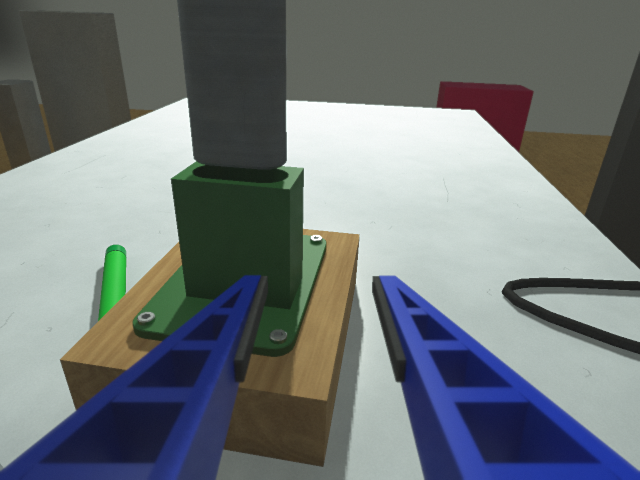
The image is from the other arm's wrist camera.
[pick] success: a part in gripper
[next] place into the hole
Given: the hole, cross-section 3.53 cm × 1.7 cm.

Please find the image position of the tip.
(240, 161)
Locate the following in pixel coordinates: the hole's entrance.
(240, 173)
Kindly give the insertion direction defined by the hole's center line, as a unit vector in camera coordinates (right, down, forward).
[-0.03, 0.89, 0.46]
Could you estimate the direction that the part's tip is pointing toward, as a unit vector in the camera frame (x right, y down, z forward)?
[-0.03, 0.89, 0.45]
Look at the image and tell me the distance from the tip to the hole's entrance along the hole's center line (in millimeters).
4.0 mm
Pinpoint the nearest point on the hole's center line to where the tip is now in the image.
(239, 162)
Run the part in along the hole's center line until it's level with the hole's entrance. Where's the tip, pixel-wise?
(240, 172)
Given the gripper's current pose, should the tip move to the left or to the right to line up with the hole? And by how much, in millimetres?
left, 0.1 mm
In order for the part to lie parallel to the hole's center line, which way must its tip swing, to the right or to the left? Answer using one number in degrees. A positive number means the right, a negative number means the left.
0.0
